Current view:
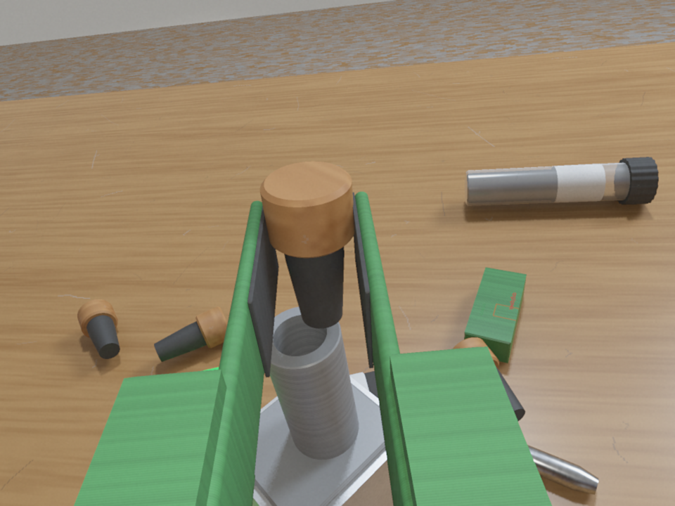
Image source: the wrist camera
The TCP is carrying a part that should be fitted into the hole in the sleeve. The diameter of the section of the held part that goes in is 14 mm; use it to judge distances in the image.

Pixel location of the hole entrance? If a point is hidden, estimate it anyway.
[300, 334]
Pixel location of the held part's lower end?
[322, 314]
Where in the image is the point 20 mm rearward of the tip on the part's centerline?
[314, 251]
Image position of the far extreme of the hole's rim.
[295, 315]
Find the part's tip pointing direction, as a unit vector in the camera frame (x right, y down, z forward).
[0.07, 0.81, 0.58]
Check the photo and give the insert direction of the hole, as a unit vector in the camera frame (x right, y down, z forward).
[0.13, 0.77, 0.62]
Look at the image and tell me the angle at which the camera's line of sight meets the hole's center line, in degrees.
43°
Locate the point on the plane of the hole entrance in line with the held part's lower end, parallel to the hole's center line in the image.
[324, 324]
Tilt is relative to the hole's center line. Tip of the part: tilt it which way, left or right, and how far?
4° to the right
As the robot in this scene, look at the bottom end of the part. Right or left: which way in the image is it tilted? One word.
left
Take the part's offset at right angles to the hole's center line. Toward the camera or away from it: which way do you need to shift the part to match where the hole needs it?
Toward
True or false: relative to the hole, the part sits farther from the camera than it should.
True
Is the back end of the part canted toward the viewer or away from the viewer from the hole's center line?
Away
